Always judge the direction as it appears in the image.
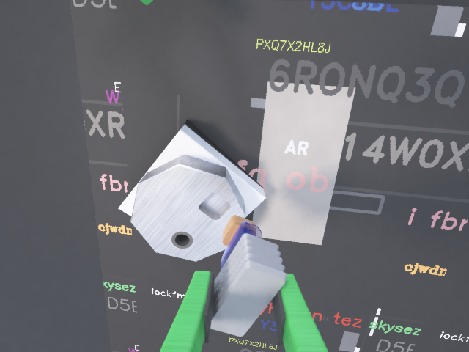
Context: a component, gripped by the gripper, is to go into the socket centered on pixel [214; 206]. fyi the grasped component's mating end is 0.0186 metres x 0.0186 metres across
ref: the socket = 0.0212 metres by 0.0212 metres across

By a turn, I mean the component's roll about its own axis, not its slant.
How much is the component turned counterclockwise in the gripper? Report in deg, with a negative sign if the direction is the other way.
-26

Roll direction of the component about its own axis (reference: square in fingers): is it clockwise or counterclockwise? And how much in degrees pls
clockwise, 26°
